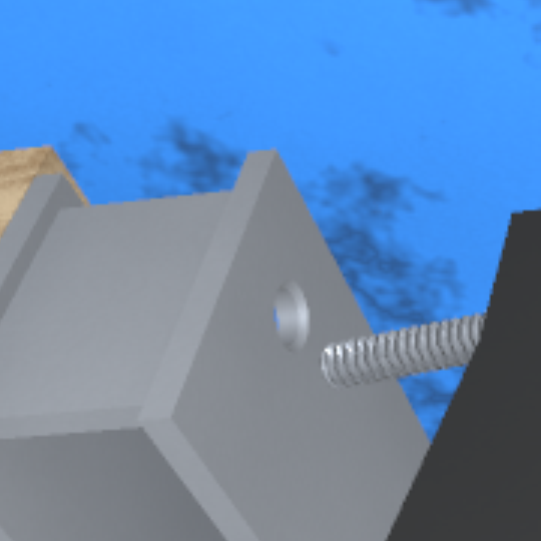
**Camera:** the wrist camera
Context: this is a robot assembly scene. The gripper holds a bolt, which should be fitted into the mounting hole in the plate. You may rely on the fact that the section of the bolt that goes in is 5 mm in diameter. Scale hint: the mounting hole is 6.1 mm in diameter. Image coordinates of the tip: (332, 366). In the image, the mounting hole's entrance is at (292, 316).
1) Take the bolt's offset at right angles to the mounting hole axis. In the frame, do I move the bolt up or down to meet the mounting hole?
up
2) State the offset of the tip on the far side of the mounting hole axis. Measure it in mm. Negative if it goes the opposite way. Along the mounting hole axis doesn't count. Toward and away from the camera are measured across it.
-3.1
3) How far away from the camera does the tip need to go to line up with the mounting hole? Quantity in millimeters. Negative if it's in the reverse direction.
3.1
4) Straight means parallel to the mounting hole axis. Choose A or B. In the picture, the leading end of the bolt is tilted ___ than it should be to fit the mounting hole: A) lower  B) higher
A
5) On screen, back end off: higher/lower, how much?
Higher, 5°
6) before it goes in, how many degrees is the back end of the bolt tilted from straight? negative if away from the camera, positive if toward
+7°
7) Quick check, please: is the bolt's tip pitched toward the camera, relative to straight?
No
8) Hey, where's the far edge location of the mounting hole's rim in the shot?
(305, 315)
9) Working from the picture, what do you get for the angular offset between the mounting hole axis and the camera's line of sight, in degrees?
64°
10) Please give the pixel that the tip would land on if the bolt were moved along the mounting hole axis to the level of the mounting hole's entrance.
(283, 370)
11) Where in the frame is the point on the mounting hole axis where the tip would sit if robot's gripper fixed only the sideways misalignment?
(340, 311)
